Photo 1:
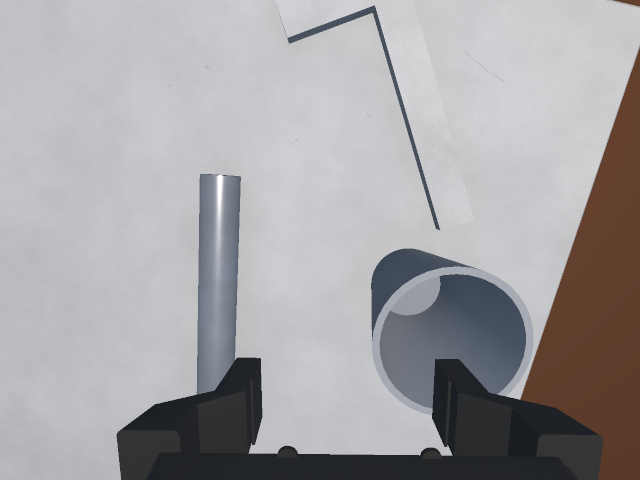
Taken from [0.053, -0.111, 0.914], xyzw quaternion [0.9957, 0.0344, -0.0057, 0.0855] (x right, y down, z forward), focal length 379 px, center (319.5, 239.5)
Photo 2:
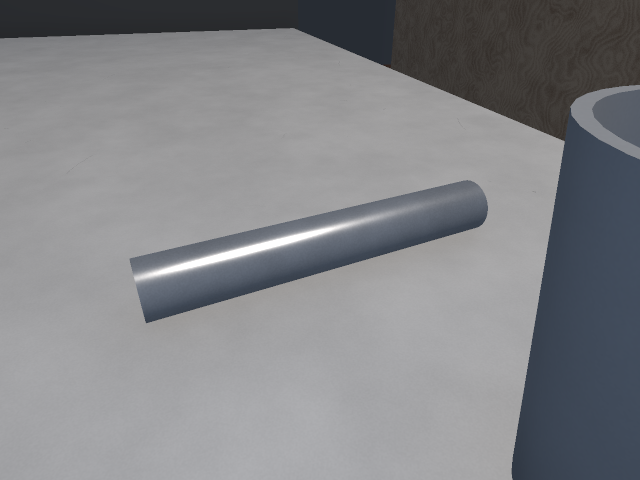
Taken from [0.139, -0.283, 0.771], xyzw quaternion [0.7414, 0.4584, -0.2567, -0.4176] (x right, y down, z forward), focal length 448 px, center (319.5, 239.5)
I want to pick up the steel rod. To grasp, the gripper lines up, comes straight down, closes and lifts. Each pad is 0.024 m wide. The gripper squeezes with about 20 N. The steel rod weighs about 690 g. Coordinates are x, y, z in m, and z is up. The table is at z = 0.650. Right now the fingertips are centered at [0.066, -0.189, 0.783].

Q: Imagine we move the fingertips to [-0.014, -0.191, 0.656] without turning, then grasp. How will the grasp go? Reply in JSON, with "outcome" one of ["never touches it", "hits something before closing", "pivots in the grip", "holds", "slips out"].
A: {"outcome": "holds"}

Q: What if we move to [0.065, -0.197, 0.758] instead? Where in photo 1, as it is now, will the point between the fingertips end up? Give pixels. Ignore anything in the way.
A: [340, 373]

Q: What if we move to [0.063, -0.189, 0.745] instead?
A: [335, 342]

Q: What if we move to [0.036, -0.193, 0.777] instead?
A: [270, 384]

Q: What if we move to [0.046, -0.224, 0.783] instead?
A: [289, 467]

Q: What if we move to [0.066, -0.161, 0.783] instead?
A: [353, 317]

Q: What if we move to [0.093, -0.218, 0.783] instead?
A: [411, 462]

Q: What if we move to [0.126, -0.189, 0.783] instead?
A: [508, 399]
